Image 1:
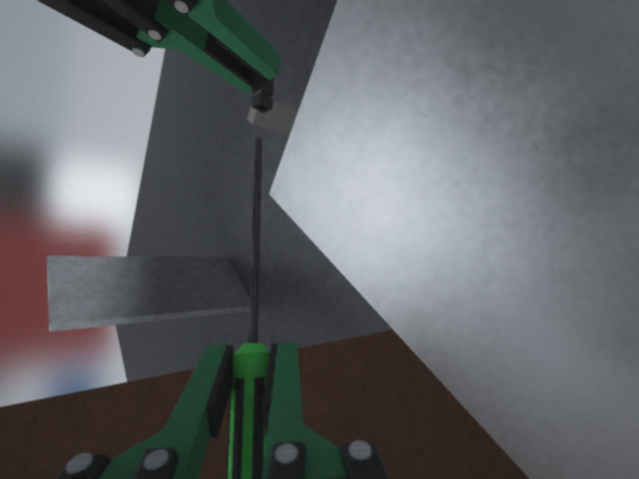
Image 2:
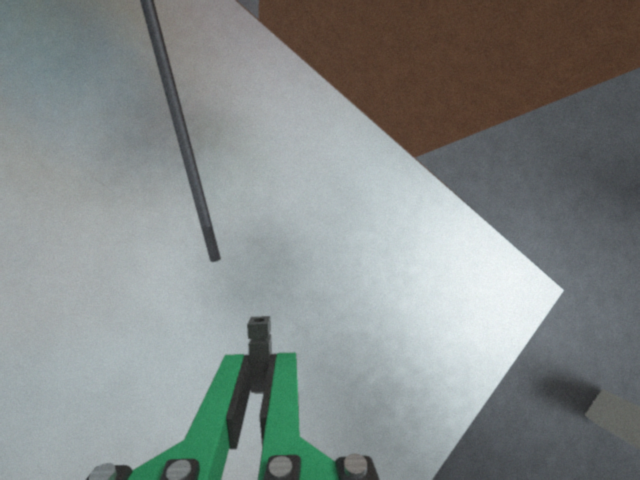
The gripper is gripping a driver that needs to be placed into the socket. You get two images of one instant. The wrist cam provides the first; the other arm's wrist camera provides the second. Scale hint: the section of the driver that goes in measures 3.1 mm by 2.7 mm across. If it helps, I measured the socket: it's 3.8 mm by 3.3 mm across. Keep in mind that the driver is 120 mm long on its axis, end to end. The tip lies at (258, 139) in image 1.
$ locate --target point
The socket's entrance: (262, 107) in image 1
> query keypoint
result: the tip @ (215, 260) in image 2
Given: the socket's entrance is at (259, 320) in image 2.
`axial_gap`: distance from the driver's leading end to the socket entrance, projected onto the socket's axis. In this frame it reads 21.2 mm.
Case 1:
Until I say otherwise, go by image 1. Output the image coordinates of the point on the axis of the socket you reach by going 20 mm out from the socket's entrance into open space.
(260, 150)
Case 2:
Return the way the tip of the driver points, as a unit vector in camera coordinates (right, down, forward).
[-0.04, -0.94, 0.34]
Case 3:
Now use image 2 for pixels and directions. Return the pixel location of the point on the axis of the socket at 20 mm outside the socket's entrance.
(255, 257)
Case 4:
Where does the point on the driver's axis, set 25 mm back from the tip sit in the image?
(192, 172)
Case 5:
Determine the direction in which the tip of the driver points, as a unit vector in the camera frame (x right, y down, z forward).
[0.18, 0.95, 0.24]
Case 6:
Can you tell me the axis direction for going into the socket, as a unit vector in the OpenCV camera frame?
[0.03, 0.99, 0.14]
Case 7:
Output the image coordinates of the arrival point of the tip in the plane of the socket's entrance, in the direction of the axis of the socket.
(220, 332)
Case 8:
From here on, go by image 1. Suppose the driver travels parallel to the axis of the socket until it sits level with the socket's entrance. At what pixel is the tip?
(260, 90)
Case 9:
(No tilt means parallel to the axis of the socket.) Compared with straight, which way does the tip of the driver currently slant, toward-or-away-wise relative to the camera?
Away from the camera
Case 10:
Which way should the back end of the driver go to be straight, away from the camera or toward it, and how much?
Away from the camera, 11 degrees.
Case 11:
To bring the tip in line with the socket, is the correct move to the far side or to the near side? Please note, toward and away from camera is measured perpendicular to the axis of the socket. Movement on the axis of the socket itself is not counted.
far side
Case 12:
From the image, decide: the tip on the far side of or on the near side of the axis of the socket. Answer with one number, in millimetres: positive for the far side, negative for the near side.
-13
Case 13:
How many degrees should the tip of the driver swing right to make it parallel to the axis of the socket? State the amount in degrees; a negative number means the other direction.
1
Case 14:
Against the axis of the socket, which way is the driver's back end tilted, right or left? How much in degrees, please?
1° right
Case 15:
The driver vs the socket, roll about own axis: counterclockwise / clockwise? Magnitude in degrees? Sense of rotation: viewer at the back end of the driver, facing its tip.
Unclear from this view: somewhere between 51° clockwise and 17° clockwise. A closer look or another angle would help.
